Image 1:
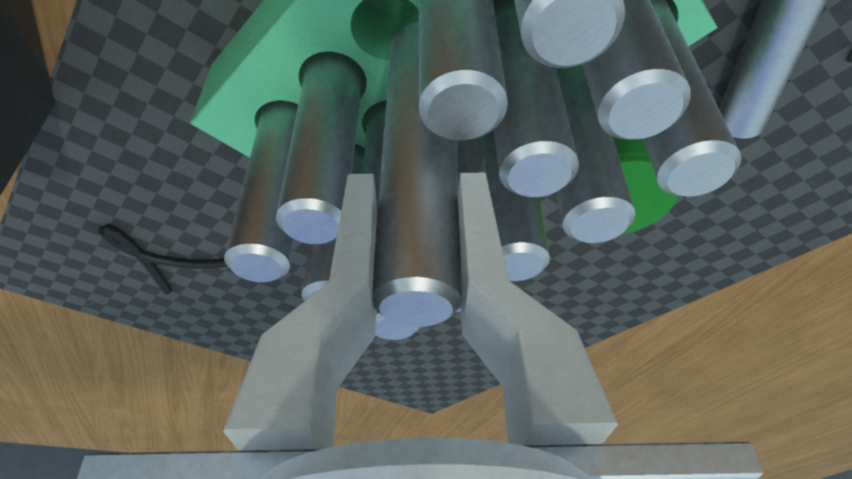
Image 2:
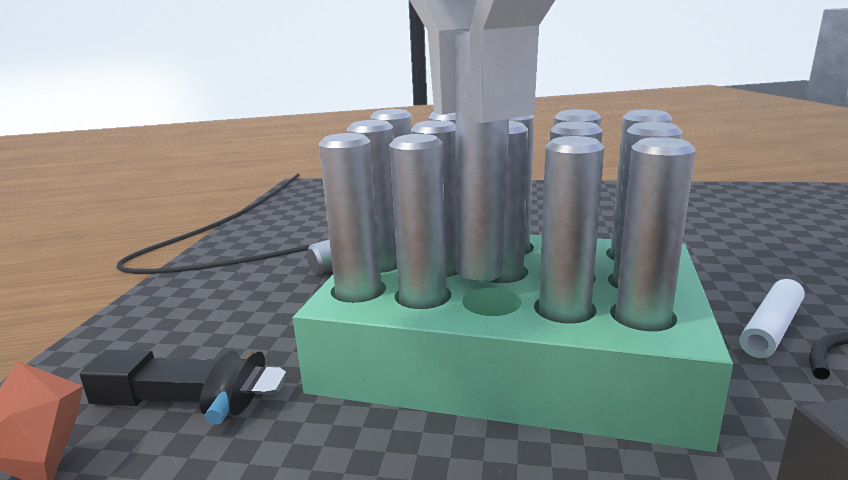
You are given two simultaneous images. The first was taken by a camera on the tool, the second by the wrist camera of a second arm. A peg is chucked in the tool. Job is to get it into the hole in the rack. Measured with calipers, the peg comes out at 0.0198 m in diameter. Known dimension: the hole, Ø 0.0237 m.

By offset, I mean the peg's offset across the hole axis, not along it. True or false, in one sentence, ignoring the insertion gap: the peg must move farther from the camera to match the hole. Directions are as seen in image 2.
False, it must not move farther from the camera.
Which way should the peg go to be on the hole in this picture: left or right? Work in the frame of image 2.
right
